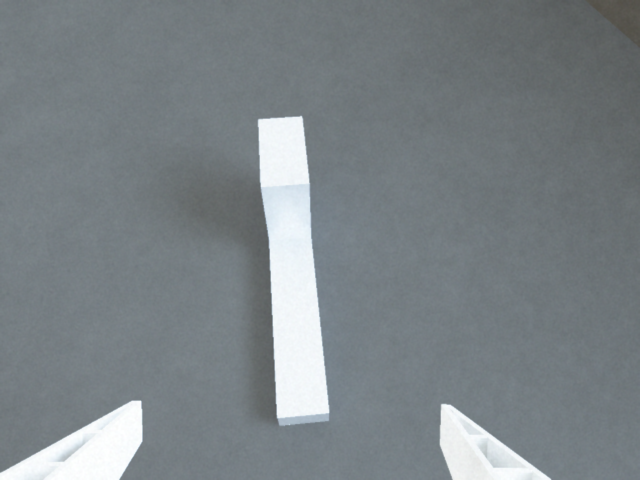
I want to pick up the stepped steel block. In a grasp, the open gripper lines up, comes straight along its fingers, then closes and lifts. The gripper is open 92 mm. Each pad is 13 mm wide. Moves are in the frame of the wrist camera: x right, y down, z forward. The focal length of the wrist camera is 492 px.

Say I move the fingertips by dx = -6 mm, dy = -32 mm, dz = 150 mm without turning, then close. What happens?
It swings in the fingers, since they grip too far from its center of mass.
